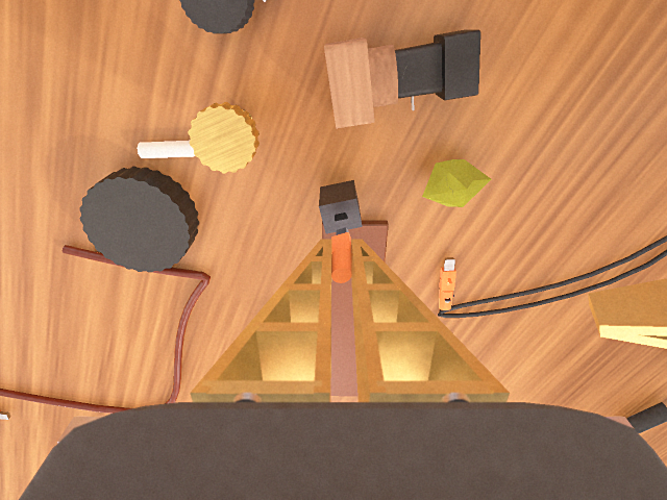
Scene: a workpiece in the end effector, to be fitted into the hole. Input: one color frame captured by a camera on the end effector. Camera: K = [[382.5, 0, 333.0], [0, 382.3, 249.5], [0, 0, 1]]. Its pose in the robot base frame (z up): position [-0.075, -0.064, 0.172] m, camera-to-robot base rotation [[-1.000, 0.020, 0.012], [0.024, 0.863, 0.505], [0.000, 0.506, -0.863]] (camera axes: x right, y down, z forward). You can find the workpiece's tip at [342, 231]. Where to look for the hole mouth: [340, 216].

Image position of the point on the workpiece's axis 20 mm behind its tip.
[341, 256]
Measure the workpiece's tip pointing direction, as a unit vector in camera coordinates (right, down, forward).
[0.02, -0.51, 0.86]
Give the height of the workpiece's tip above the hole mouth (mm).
10
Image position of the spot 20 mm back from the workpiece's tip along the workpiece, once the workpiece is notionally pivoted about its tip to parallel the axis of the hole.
[343, 256]
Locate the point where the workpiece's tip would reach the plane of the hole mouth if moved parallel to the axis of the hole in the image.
[341, 220]
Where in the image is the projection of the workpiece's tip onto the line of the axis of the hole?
[341, 227]
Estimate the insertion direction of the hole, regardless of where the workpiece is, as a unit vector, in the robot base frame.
[0.00, 0.00, -1.00]
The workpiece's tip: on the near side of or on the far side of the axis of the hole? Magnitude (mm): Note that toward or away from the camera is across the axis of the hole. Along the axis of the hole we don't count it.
2 mm to the far side
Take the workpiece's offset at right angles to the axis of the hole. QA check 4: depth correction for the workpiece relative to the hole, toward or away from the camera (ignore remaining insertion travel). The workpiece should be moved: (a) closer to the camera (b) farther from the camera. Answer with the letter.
a
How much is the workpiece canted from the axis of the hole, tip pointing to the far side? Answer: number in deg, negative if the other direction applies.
0
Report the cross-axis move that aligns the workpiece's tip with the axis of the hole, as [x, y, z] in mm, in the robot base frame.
[0.3, -1.6, 0.0]
